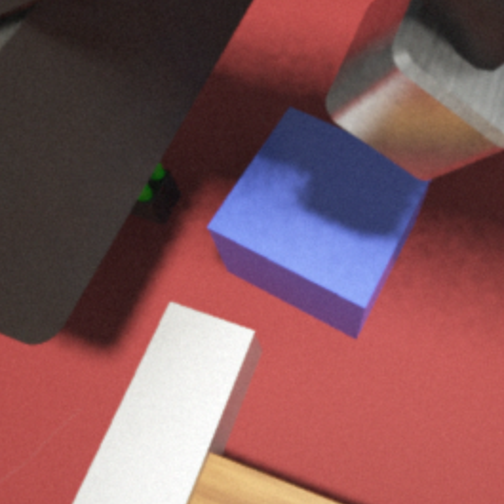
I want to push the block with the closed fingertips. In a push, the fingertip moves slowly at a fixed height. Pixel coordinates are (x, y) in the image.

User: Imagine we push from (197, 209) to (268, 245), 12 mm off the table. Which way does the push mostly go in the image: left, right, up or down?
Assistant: right

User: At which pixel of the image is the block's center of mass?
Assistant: (323, 224)

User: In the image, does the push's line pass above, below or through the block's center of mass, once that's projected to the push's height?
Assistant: Below it

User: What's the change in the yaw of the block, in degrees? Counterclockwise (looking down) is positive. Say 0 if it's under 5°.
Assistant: 18
